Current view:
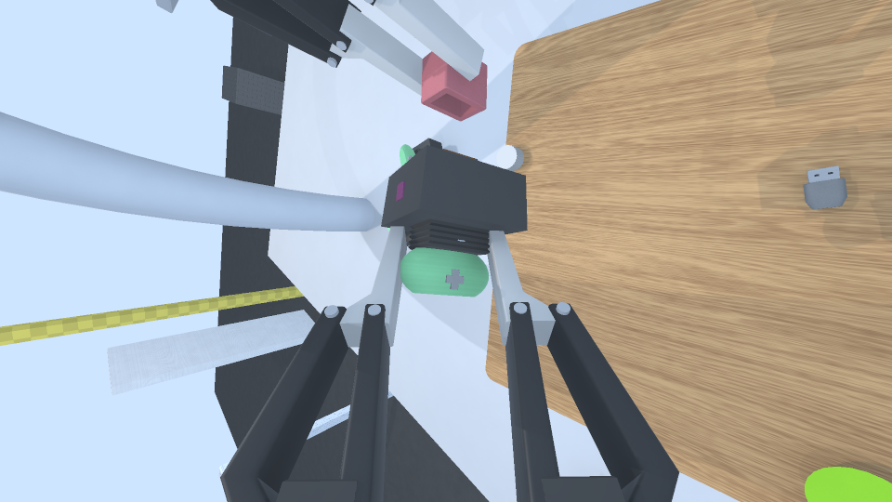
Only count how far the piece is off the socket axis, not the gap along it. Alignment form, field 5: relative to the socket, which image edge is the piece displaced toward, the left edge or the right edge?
Right edge
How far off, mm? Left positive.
-1.4 mm
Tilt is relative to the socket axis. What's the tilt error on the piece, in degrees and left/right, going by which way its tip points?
2° right
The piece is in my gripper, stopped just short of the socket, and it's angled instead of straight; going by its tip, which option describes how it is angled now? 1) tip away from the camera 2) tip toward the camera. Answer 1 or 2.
1
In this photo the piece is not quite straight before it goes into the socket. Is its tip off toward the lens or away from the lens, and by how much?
Away from the lens, 3°
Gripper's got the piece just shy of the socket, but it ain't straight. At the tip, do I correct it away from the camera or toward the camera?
Toward
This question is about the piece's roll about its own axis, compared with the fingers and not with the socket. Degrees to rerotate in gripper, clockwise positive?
-29°
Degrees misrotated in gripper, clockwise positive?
+29°
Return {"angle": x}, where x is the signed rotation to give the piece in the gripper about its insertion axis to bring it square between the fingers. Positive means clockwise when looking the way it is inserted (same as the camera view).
{"angle": -29}
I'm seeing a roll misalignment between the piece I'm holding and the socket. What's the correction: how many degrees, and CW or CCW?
13° CW
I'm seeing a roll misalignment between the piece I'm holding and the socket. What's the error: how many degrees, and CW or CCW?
13° CCW
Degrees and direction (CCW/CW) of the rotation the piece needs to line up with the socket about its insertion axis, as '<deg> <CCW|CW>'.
13 CW
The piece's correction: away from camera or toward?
Away from the camera.
